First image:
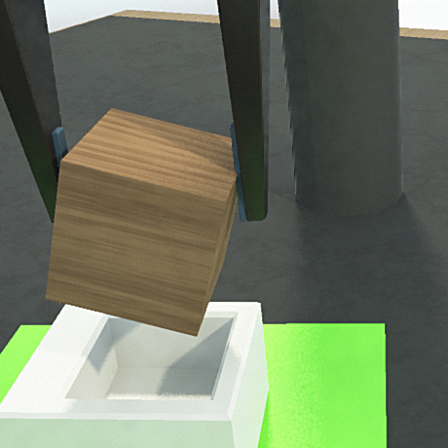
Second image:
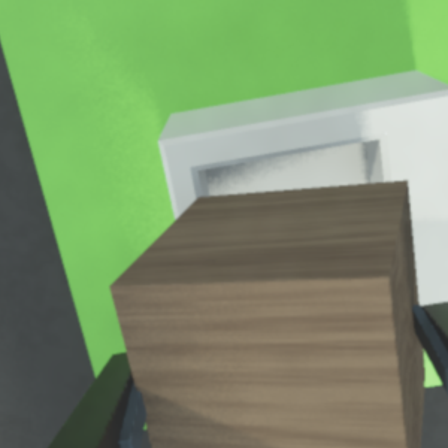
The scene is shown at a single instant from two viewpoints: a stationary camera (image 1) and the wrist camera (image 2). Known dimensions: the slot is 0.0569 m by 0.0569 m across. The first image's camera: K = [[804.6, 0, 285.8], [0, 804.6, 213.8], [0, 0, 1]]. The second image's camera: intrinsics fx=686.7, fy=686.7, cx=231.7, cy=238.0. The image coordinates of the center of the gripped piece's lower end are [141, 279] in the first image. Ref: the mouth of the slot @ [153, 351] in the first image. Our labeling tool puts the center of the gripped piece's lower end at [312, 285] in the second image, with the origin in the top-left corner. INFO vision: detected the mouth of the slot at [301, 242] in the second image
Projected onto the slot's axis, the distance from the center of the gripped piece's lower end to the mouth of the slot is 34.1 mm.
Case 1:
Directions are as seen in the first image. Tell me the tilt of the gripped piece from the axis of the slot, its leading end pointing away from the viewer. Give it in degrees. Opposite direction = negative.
6

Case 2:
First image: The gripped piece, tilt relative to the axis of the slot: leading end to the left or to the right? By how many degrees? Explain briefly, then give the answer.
Leading end at [141, 279]
50 mm back along its center line: [161, 164]
If it were straight, that would be at [121, 160]
The difference has a component of 38.6 px to the right
At about 2.79 px/mm, that's 38.6 / 2.79 = 13.8 mm
Its tail end leans asin(13.8 / 50) = 16° that way, so its leading end points to the left
Final answer: 16° left

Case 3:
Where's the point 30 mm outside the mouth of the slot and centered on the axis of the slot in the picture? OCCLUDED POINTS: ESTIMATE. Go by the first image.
[143, 288]

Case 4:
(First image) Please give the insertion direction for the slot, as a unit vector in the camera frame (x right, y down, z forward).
[0.07, 0.90, 0.43]

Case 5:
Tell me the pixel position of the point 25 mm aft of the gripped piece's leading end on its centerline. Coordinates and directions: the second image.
[293, 330]

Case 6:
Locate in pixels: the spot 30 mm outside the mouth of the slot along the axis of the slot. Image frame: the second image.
[311, 279]

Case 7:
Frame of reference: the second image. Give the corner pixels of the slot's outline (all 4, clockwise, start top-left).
[197, 172], [381, 140], [398, 307], [229, 333]

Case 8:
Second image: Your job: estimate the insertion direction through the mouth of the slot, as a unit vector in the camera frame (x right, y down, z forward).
[0.00, -0.34, 0.94]

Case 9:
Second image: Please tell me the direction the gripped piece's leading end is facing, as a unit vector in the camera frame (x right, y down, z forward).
[0.29, -0.38, 0.88]

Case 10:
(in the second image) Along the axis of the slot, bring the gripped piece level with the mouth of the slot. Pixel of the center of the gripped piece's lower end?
[300, 241]

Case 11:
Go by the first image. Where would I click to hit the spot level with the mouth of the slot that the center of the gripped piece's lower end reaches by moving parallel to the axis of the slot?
[154, 352]

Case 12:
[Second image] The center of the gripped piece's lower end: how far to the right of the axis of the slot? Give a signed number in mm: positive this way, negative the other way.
-0.2
